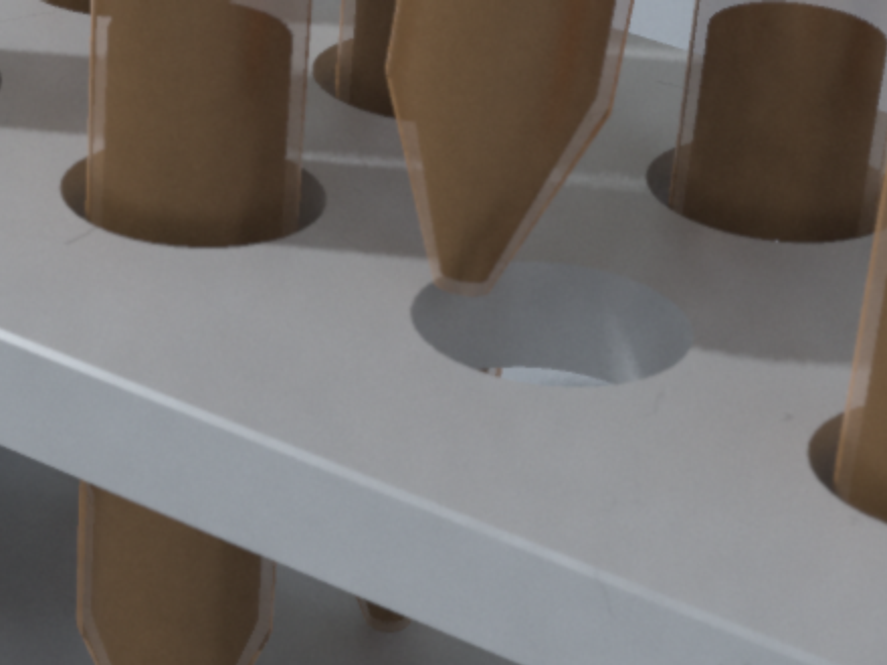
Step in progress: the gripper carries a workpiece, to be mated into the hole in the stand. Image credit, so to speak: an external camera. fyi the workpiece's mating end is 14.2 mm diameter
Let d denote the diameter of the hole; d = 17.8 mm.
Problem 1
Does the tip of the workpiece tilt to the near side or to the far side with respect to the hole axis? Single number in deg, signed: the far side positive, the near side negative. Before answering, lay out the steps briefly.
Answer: If it were straight, the workpiece would be seen about 65° from end-on
It's seen about 73° from end-on
Its back end leans 73 - 65 = 8° to the far side, so its tip points to the near side
Answer: -8

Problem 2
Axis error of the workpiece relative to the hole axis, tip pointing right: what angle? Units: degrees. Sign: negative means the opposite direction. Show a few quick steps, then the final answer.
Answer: Tip at [461, 287]
10 mm back along its center line: [490, 133]
If it were straight, that would be at [475, 138]
The difference has a component of 14.4 px right
At about 16.19 px/mm, that's 14.4 / 16.19 = 0.9 mm
Its back end leans asin(0.9 / 10) = 5° that way, so its tip points left
Answer: -5

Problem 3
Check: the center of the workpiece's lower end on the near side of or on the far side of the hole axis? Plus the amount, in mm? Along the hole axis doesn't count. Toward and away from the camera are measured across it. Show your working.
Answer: Tip at [461, 287], hole at [551, 322]
Gap along the axis ≈ 0.4 mm
Pushed straight in, it lands at [460, 293]
Its miss has a component of 19.4 px to the far side
Scale that way ≈ 6.85 px/mm
Offset = 19.4 / 6.85 = 2.8 mm
Answer: Far side, 2.8 mm

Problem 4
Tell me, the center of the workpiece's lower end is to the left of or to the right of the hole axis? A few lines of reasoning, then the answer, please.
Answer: Tip at [461, 287], hole at [551, 322]
Gap along the axis ≈ 0.4 mm
Pushed straight in, it lands at [460, 293]
Its miss has a component of 93.6 px left
Scale that way ≈ 15.9 px/mm
Offset = 93.6 / 15.9 = 5.9 mm
Answer: Left
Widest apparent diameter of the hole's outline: 283 px
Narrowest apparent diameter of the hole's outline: 123 px
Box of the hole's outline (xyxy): [410, 261, 692, 386]
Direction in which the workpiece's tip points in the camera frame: [-0.16, 0.89, 0.43]
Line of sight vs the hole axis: 65°
